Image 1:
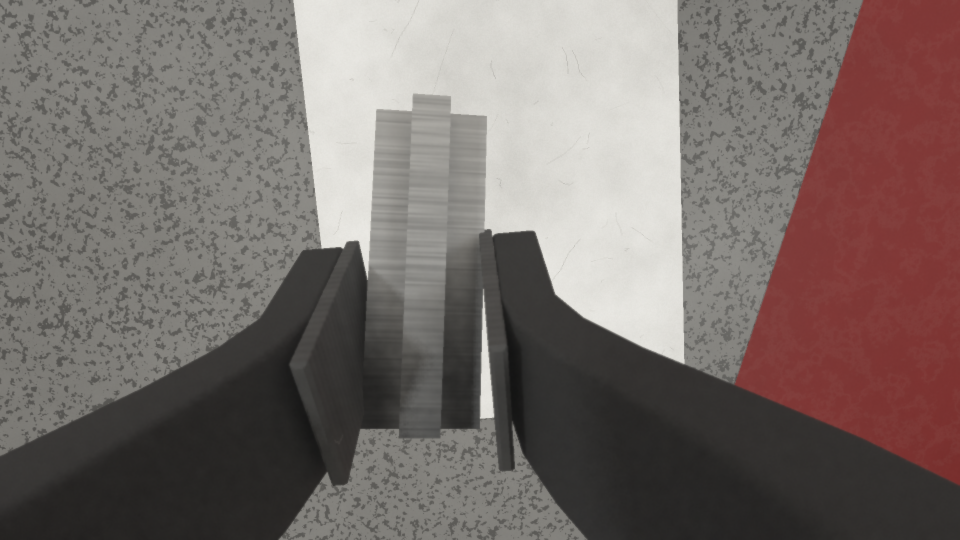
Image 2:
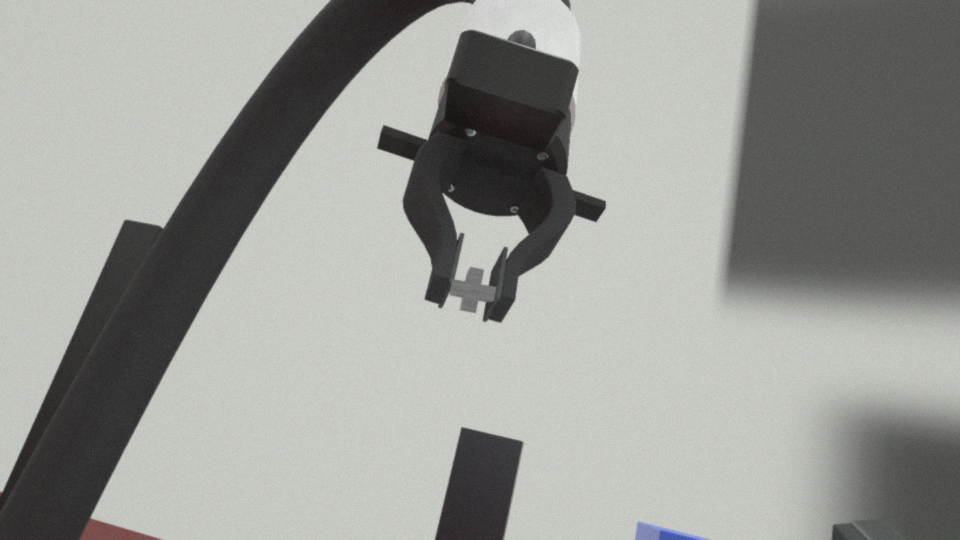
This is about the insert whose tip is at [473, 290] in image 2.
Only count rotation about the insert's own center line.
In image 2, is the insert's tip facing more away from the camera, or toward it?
Toward
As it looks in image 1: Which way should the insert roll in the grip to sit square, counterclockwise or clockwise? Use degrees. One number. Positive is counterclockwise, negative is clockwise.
6
